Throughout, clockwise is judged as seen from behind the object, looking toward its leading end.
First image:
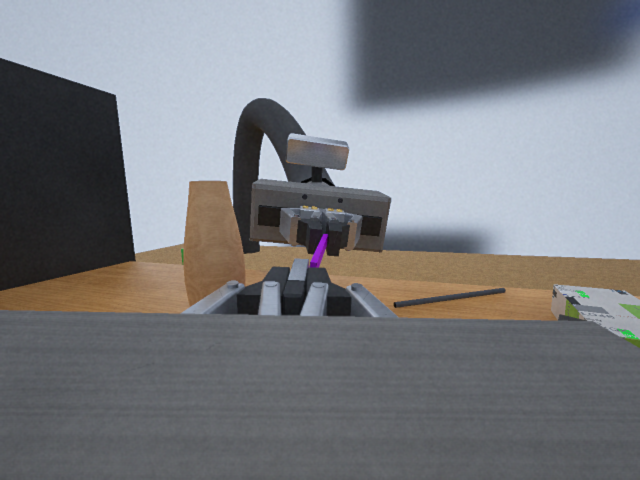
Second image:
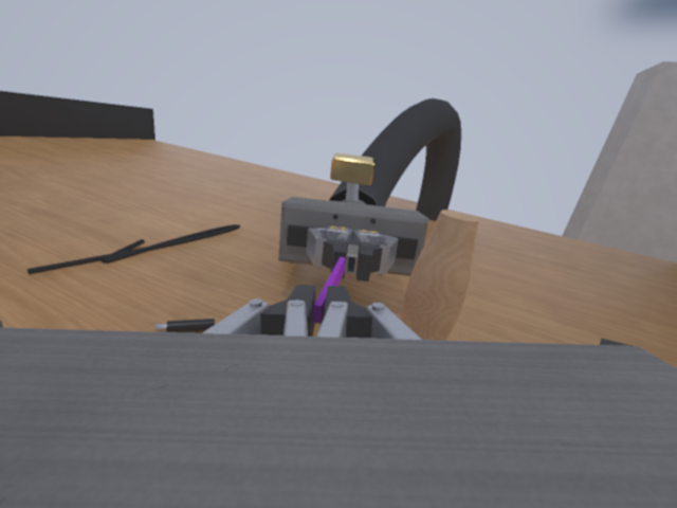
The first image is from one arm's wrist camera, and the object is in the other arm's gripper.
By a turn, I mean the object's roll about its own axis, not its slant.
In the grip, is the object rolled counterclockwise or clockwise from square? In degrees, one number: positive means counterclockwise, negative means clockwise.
0
